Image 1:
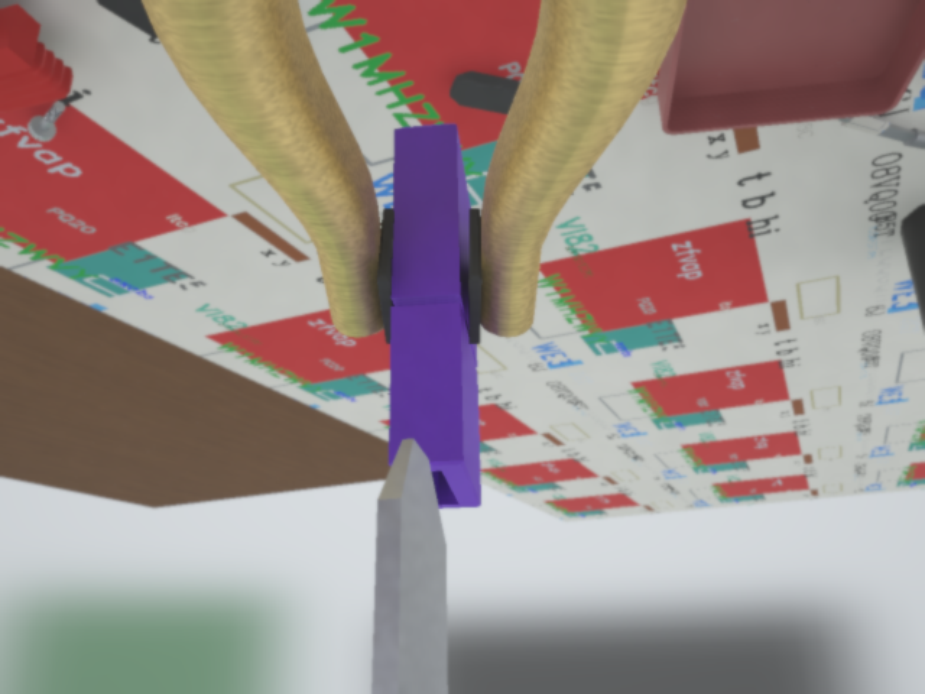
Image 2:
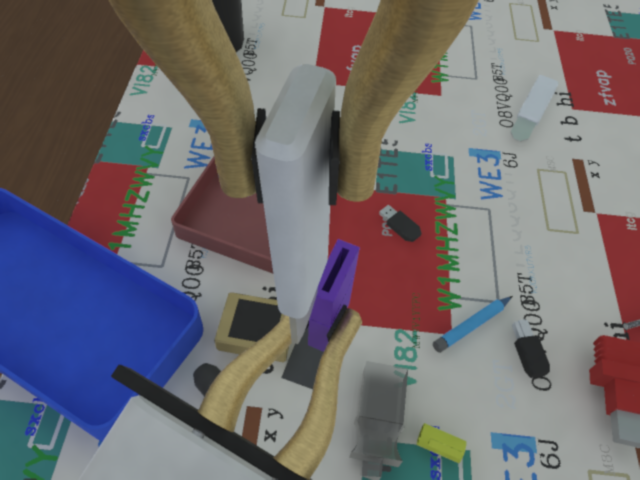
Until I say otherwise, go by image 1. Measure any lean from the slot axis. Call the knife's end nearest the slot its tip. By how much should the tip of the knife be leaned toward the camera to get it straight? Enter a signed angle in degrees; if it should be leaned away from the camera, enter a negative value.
3°
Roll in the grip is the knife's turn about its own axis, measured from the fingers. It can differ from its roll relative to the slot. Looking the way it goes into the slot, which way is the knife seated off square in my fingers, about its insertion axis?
Clockwise
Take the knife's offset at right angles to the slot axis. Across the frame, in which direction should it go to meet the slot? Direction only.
right
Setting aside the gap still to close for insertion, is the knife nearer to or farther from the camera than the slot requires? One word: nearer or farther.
nearer
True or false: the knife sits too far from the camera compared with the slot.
False
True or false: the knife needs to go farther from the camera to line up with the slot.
True
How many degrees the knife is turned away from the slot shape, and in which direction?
5° counterclockwise
